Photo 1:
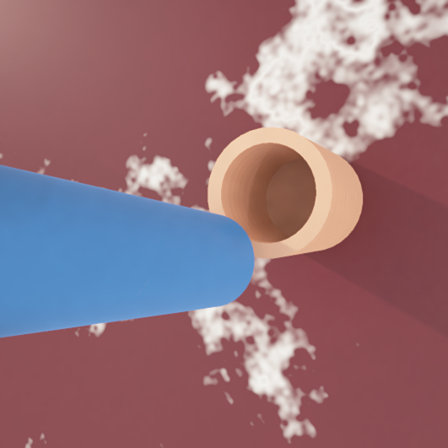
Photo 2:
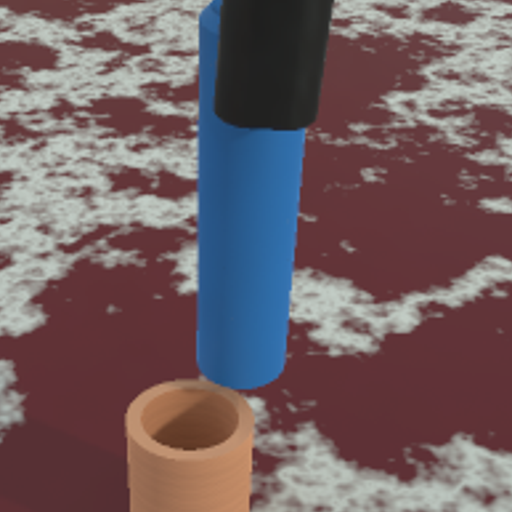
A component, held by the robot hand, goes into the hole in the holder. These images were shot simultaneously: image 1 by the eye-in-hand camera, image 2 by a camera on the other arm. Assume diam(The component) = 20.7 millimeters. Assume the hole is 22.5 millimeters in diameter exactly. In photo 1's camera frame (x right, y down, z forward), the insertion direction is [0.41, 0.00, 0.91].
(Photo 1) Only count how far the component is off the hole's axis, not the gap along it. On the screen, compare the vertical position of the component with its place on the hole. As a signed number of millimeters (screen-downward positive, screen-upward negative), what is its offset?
+15 mm

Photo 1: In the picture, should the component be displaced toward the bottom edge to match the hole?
No

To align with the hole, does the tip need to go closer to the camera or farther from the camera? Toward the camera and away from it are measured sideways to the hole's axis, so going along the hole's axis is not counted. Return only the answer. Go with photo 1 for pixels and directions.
Closer

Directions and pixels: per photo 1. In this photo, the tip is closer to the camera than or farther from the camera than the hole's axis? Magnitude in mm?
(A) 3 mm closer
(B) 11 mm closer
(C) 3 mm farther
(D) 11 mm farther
D

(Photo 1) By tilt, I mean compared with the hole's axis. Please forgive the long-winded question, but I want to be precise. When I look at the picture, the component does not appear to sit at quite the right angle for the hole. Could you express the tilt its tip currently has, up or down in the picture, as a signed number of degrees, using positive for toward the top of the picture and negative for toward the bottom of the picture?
-4°

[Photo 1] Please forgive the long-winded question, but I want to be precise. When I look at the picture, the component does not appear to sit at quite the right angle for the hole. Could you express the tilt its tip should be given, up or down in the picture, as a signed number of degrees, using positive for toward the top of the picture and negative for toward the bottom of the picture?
+4°

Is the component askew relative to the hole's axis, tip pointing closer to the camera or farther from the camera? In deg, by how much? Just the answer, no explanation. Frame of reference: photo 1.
0 deg
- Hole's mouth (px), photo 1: (266, 193)
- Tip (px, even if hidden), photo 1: (214, 260)
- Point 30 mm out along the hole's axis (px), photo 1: (209, 183)
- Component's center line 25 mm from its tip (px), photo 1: (157, 258)
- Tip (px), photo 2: (240, 366)
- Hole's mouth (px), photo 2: (190, 418)
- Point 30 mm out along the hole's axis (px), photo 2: (190, 305)
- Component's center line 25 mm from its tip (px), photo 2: (244, 278)
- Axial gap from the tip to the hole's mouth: 4 mm
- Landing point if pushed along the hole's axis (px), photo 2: (239, 380)
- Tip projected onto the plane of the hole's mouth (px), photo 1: (222, 259)

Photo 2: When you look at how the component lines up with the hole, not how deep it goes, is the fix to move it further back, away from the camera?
No

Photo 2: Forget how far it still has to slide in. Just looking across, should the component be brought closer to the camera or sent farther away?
closer
